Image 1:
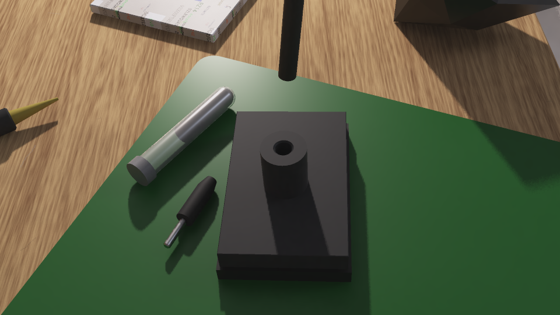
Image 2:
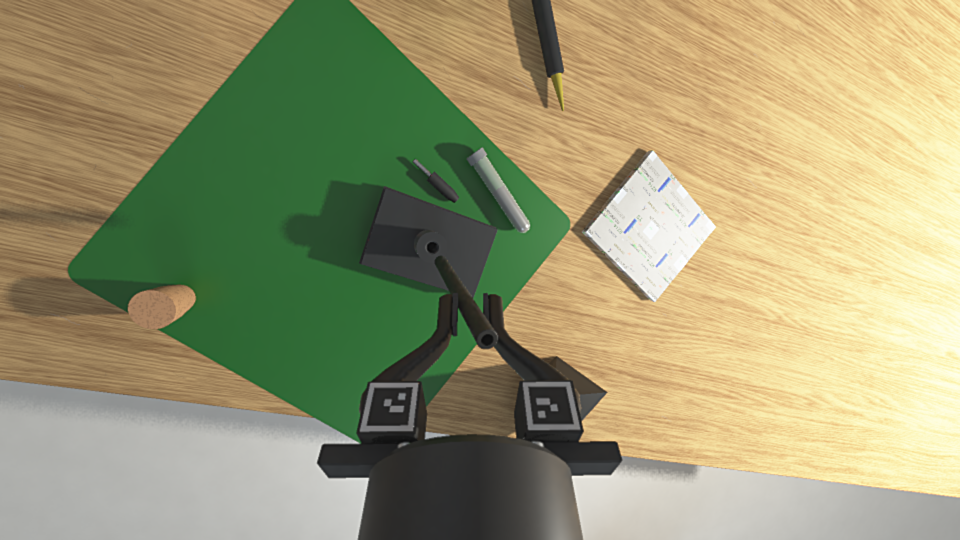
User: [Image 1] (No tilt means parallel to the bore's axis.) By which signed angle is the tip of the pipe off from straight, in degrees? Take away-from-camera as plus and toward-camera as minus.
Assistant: -2°

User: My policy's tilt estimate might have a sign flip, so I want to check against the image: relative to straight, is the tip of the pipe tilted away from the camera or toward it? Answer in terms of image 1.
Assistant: The tip is tilted toward the camera.

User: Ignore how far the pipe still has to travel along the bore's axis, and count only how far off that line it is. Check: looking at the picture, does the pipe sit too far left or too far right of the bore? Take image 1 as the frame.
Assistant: Too far right

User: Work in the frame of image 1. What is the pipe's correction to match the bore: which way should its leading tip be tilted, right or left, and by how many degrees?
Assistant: Right, 7 degrees

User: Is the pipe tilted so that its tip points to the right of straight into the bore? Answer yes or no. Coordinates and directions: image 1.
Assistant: no
